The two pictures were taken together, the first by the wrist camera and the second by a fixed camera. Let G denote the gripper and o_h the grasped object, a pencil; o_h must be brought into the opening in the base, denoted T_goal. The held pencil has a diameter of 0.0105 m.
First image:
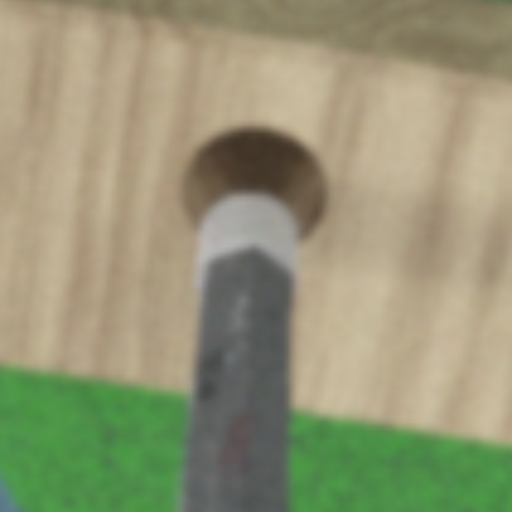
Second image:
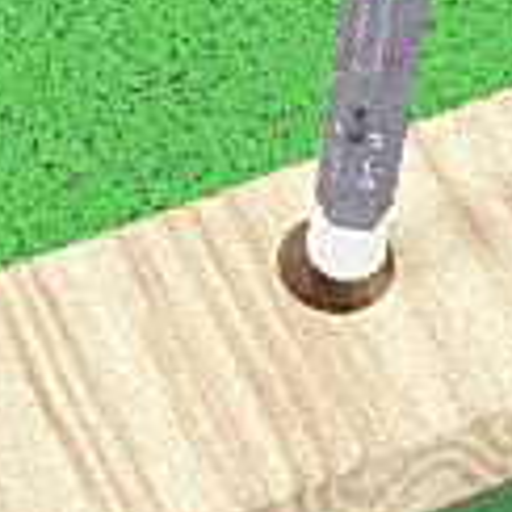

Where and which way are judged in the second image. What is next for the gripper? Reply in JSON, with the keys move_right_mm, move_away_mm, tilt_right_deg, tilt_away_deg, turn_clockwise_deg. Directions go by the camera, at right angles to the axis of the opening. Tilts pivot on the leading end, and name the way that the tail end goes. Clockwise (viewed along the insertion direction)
{"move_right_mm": -1.0, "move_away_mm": 1.6, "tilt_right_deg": 0, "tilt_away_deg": 0, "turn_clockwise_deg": 0}
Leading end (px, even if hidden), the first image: [249, 233]
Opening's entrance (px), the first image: [254, 192]
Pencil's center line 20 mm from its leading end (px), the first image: [243, 329]
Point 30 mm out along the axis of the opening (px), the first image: [246, 334]
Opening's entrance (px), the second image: [336, 263]
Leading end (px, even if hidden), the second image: [345, 250]
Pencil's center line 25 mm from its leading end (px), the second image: [363, 143]
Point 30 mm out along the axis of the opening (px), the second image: [356, 136]
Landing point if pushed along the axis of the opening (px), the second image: [342, 274]
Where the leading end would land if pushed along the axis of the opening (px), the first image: [251, 207]
